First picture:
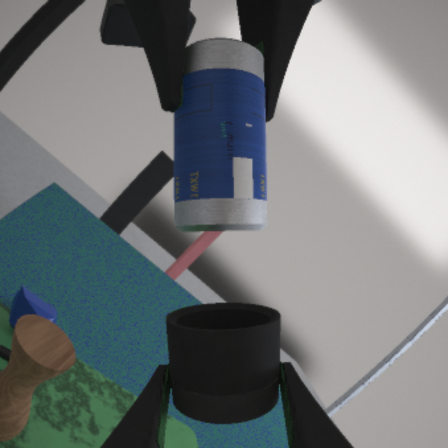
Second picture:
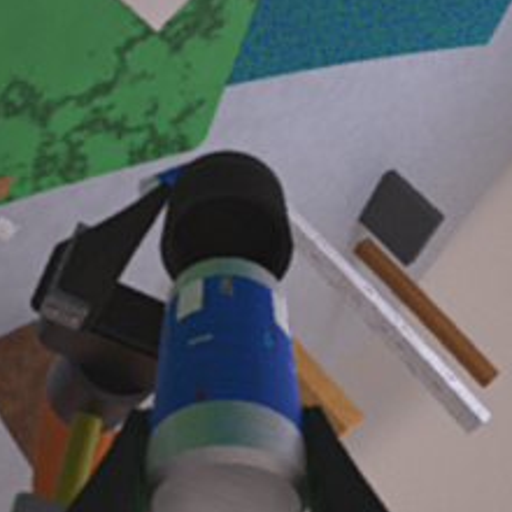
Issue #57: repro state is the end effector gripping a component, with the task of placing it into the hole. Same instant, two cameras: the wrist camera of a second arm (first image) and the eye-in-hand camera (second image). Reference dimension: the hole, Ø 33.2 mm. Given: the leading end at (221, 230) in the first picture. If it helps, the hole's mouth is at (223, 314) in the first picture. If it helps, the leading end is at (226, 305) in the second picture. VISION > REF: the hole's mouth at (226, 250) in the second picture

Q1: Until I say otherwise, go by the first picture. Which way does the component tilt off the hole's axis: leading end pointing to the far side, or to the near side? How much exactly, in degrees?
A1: 0.0°
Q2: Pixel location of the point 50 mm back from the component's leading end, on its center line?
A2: (219, 89)
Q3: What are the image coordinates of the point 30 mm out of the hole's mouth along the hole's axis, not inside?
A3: (221, 226)
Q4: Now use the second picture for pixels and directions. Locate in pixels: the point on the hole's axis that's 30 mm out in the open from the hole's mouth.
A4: (226, 308)
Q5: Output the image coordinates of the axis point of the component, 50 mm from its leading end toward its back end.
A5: (226, 452)
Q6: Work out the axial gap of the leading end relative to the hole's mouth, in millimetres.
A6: 28.5 mm
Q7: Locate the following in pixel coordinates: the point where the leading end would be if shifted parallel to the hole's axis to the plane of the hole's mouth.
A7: (226, 250)
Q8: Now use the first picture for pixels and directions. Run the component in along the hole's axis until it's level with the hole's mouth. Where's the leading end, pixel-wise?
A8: (223, 314)
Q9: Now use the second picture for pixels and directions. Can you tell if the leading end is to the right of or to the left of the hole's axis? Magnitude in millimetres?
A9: 0.0 mm
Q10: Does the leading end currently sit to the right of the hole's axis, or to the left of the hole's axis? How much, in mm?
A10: 0.0 mm
